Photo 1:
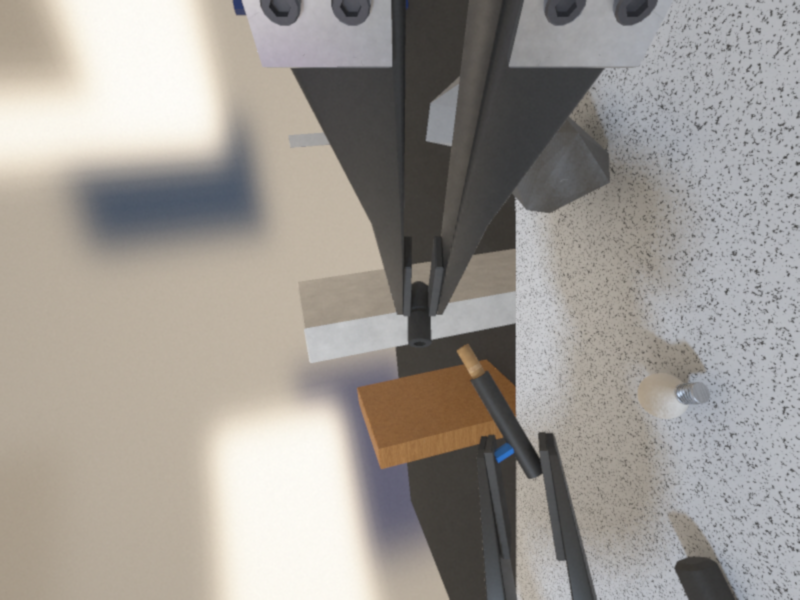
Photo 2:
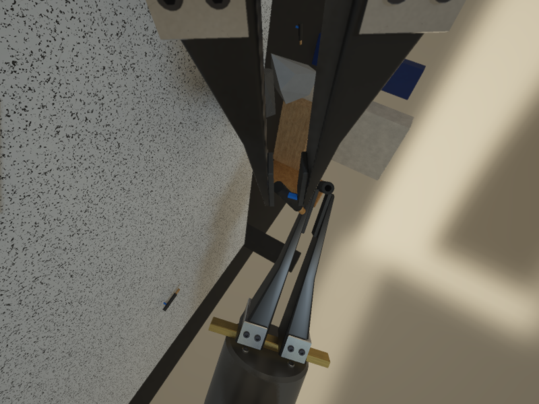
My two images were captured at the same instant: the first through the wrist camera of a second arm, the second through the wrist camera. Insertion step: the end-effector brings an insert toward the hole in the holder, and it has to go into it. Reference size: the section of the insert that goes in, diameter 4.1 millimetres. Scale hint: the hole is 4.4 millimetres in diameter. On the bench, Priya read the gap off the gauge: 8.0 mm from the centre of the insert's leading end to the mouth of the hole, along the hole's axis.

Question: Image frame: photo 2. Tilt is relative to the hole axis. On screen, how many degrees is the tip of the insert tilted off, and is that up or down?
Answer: 24.6°, down
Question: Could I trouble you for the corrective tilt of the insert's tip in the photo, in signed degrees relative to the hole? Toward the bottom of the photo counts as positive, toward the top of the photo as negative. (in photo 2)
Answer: -24.6°
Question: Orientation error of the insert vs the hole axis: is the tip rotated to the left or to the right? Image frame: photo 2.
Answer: Right
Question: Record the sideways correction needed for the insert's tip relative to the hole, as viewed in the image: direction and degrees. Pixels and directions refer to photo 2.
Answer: Left, 22.8°
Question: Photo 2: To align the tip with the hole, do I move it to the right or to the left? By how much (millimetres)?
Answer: 17.4 mm right
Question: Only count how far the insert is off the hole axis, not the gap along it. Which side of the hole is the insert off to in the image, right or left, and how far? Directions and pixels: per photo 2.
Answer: Left, 17.4 mm
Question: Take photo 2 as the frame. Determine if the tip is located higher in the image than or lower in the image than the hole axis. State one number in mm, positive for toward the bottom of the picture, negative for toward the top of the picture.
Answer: +14.3
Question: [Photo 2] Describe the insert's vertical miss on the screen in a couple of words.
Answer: Too far down
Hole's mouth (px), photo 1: (419, 343)
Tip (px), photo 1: (462, 347)
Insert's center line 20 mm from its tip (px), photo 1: (496, 405)
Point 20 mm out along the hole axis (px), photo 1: (420, 400)
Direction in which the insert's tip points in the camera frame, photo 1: [-0.50, -0.86, 0.13]
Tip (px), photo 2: (302, 211)
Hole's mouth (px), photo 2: (328, 188)
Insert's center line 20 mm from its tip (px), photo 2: (292, 200)
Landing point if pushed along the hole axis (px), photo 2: (301, 209)
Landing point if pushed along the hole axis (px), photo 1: (460, 322)
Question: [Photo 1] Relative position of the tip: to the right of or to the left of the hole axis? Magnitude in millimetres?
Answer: 13.8 mm right
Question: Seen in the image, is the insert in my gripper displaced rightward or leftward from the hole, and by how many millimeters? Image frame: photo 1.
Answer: Rightward, 13.8 mm
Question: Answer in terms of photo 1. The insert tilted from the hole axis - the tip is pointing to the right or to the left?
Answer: Left
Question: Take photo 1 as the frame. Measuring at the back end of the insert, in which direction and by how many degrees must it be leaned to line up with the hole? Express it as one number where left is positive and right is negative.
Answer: +28.1°
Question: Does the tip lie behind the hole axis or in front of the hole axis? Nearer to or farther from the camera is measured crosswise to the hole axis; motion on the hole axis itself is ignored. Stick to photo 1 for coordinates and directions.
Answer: In front
